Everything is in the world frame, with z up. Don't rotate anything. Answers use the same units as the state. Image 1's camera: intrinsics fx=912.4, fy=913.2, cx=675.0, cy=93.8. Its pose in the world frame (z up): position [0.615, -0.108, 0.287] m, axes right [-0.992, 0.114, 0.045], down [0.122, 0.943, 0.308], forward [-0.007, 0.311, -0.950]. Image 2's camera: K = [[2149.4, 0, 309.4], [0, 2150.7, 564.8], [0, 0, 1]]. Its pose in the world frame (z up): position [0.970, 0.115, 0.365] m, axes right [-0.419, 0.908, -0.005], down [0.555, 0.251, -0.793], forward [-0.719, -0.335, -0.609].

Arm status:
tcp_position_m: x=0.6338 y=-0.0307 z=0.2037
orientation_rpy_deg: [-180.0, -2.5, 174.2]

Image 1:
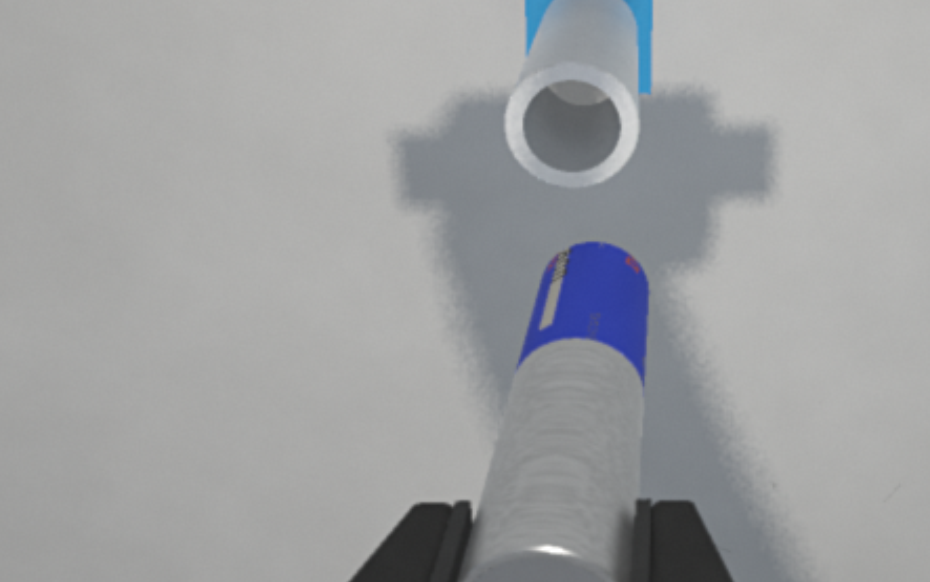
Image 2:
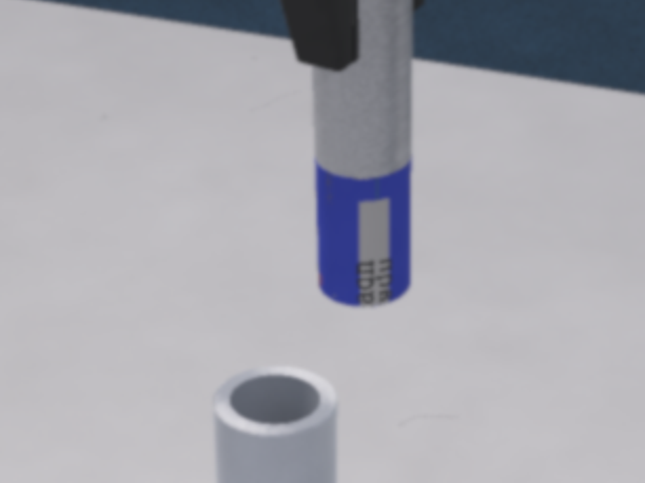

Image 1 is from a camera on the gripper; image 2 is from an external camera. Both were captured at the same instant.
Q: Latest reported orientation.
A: [-180.0, -2.5, 174.2]

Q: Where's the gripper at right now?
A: x=0.6338 y=-0.0307 z=0.2037

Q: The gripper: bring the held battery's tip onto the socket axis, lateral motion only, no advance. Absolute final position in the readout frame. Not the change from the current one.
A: x=0.6368 y=-0.0493 z=0.2037
